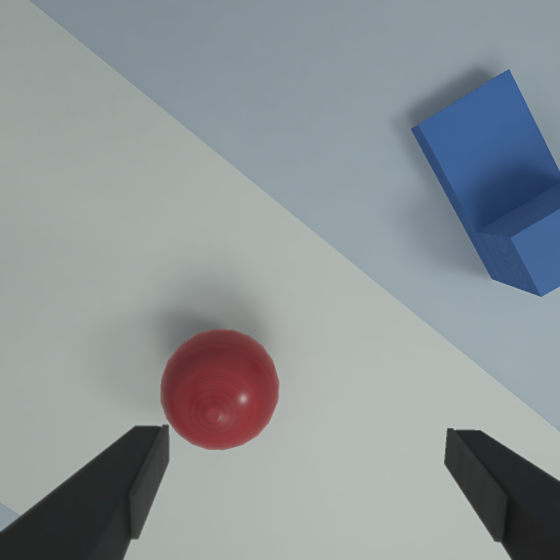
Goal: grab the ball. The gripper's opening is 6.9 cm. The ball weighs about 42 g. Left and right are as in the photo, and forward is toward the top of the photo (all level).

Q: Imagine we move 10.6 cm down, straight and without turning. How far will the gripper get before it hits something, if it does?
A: About 6.9 cm

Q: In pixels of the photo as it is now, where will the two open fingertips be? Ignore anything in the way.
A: (218, 328) and (364, 330)

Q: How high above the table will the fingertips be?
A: 0.6 cm
